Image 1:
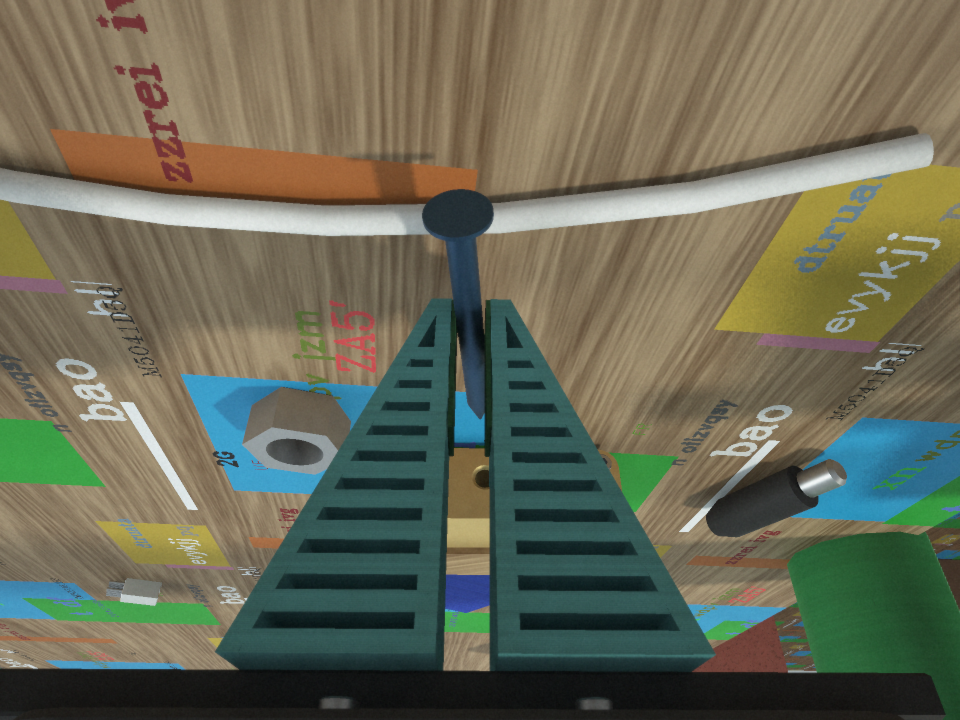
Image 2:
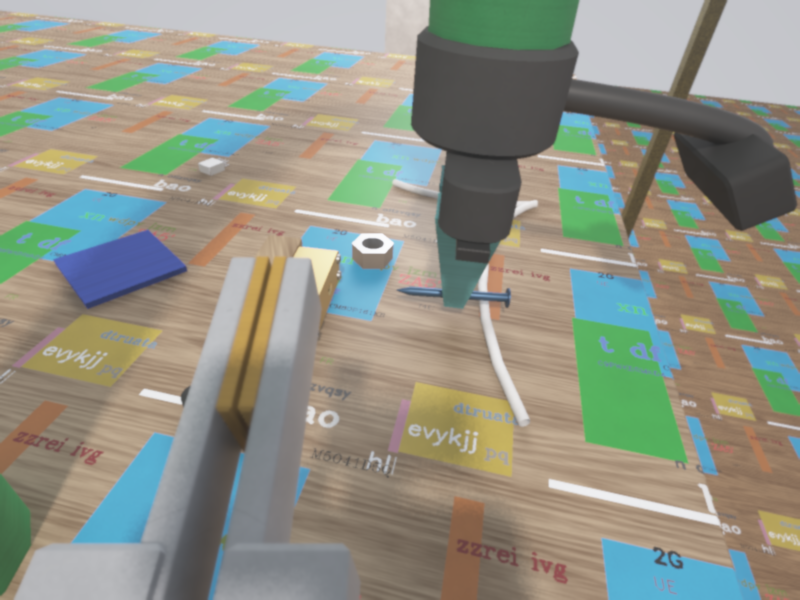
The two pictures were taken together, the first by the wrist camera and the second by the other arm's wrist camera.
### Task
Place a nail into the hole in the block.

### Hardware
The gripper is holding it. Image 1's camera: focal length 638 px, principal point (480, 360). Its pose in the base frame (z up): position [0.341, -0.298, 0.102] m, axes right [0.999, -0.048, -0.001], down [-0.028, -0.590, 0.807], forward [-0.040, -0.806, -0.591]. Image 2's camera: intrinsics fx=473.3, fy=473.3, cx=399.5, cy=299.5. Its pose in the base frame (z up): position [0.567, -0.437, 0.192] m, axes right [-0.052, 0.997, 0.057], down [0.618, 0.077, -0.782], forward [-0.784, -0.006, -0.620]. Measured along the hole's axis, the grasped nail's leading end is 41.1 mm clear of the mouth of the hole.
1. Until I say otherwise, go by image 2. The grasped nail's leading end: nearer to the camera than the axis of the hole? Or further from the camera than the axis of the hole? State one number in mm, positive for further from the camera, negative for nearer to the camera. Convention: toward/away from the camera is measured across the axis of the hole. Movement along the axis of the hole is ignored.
0.0
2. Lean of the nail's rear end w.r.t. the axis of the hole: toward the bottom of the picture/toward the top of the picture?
Up
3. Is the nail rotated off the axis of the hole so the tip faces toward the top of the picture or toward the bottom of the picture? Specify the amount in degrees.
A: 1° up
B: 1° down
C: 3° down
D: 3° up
C
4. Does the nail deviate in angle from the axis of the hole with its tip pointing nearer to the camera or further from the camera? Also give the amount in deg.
Nearer, 3°
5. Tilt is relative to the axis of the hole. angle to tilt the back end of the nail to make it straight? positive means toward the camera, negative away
+3°
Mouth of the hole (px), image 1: (485, 477)
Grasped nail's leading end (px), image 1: (480, 418)
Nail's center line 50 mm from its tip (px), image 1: (466, 288)
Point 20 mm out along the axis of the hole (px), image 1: (486, 446)
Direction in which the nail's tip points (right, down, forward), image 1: [0.06, 0.59, 0.81]
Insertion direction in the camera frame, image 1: [-0.02, 0.59, 0.81]
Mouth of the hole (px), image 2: (330, 288)
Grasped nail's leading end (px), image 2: (396, 290)
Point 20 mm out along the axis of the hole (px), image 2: (361, 292)
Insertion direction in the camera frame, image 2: [-0.99, -0.12, 0.06]
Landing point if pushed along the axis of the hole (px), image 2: (330, 282)
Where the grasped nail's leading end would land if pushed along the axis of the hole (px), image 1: (477, 485)
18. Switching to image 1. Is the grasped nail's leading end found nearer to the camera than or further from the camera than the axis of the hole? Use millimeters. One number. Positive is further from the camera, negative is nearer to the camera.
-3.1
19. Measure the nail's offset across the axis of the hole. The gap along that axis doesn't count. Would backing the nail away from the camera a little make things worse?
No
